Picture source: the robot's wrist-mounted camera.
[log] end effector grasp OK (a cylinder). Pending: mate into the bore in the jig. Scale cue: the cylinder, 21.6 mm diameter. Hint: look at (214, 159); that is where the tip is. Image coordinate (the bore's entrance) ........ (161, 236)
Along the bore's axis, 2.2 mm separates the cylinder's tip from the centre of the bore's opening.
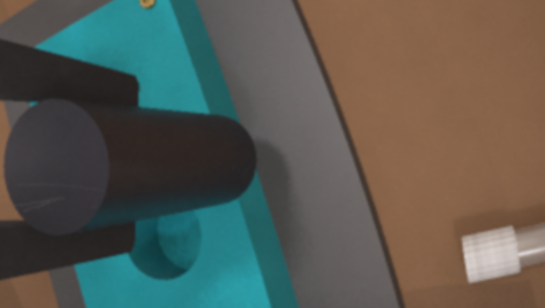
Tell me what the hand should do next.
Tilt the cylinder's back end 2 degrees up in the image, pivoting on its tip. Shift the cylinder 18 mm down in the image and 17 mm away from the camera. Then guide it straight in.

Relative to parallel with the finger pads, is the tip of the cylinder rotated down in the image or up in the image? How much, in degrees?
2 degrees up
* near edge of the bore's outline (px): (201, 234)
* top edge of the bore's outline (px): (158, 192)
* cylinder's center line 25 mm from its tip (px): (163, 162)
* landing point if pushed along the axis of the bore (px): (218, 160)
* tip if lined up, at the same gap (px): (157, 237)
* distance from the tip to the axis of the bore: 25 mm
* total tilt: 2 degrees
